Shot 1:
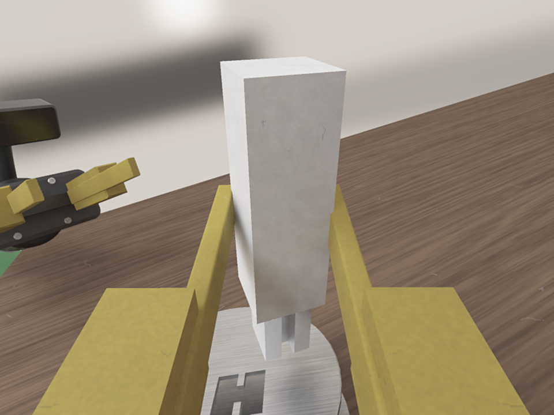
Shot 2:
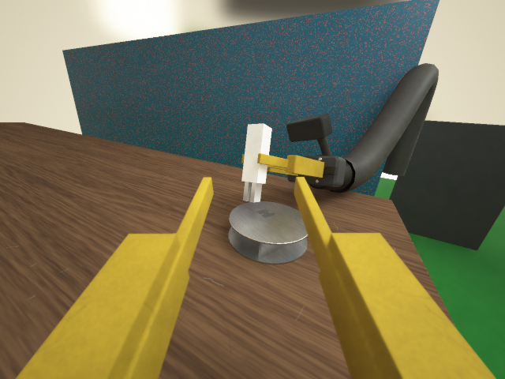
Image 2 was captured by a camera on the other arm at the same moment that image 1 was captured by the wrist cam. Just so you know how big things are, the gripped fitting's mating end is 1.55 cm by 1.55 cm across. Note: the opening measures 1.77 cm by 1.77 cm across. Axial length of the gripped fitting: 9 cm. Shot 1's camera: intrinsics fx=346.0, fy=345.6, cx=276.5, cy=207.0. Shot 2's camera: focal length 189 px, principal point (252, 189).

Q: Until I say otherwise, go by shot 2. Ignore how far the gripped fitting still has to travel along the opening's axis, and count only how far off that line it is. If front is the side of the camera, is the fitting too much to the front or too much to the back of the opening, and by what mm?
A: Too much to the back, 6 mm.

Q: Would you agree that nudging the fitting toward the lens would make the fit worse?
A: No

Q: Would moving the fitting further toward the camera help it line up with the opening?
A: Yes

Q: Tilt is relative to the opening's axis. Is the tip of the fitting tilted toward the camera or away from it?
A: toward

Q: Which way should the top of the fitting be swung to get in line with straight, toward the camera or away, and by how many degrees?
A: Toward the camera, 17°

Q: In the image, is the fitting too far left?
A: Yes

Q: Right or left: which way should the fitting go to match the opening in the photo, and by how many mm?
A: Right, 19 mm

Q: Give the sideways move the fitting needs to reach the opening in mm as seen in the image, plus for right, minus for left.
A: +19 mm
